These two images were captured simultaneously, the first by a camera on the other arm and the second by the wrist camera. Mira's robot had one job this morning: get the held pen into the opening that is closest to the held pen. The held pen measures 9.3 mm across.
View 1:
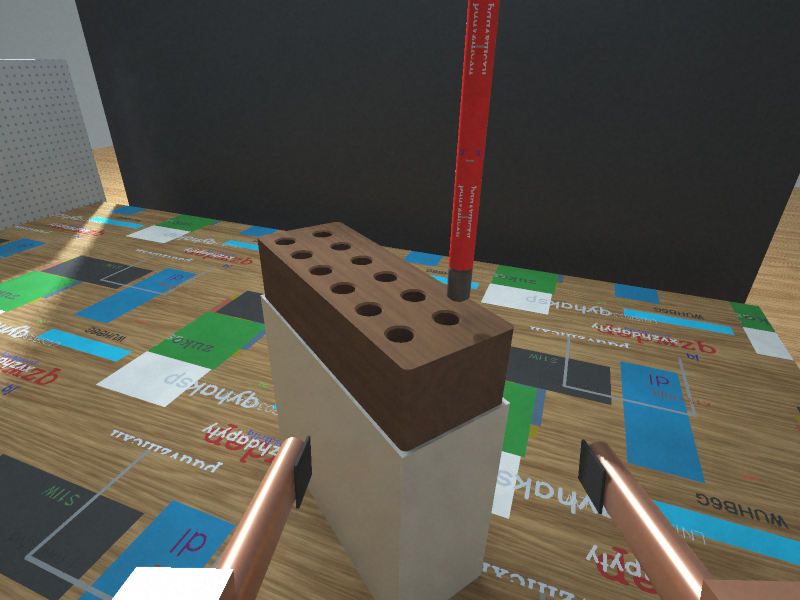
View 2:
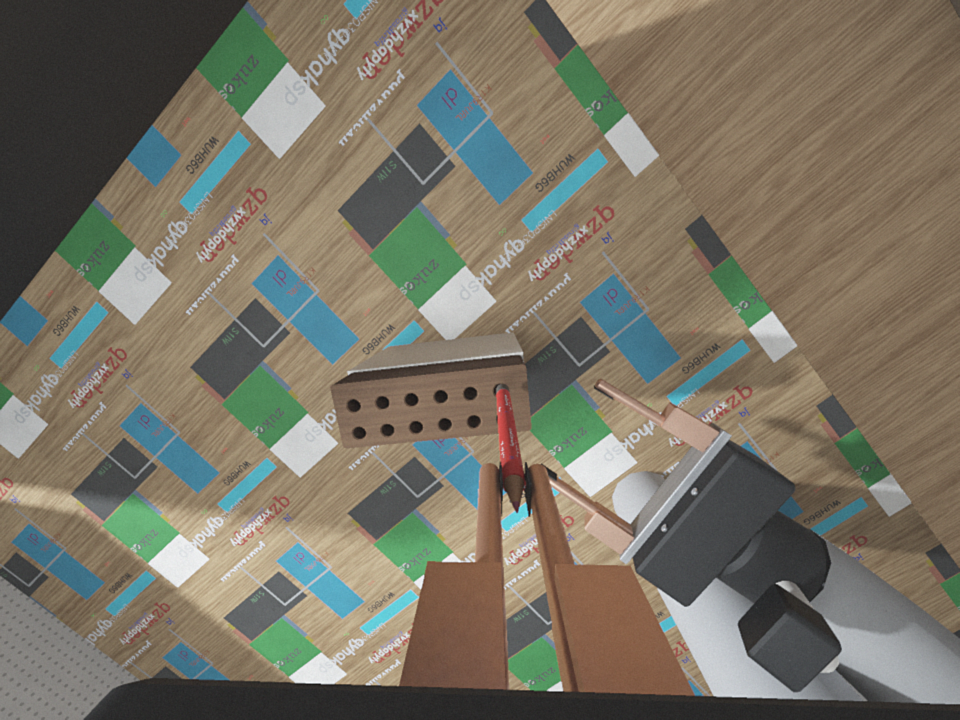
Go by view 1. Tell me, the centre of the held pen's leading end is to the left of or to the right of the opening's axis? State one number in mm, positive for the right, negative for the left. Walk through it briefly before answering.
Leading end at [458, 297], opening at [446, 317]
Gap along the axis ≈ 8.8 mm
Pushed straight in, it lands at [456, 316]
Its miss has a component of 9.4 px to the right
Scale that way ≈ 2.49 px/mm
Offset = 9.4 / 2.49 = 3.8 mm
=> 3.8
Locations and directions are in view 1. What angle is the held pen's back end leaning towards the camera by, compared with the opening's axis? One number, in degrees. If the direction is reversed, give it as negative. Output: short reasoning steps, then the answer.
Leading end at [458, 297]
50 mm back along its center line: [469, 169]
If it were straight, that would be at [469, 169]
The difference has a component of 0.0 px nearer to the camera
At about 0.63 px/mm, that's 0.0 / 0.63 = 0.0 mm
Its back end leans asin(0.0 / 50) = 0° that way
=> 0
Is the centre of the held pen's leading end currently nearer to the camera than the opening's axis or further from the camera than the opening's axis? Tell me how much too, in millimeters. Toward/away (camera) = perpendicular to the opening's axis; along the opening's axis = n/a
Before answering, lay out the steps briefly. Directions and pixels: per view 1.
View 1: leading end at [458, 297], opening at [446, 317]
View 2: leading end at [502, 389], opening at [500, 390]
Let g be the gap along the axis, d the offset away from view 1's camera, and s the offset to the right in view 1
s ≈ 3.8 mm
In view 1 it looks 8.3 mm out along the axis: 0.87 g + 0.5 d - 0.01 s = 8.3
In view 2 it looks -0.9 mm out along the axis: 0.3 g - 0.63 d - 0.71 s = -0.9
Solving: g = 8.8 mm, d = 1.3 mm
=> 1.3 mm further
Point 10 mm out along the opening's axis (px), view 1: [448, 295]
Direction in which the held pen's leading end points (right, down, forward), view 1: [-0.02, 0.88, 0.47]
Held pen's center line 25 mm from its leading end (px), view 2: [504, 400]
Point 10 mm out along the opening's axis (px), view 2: [501, 395]
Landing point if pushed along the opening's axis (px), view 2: [502, 385]
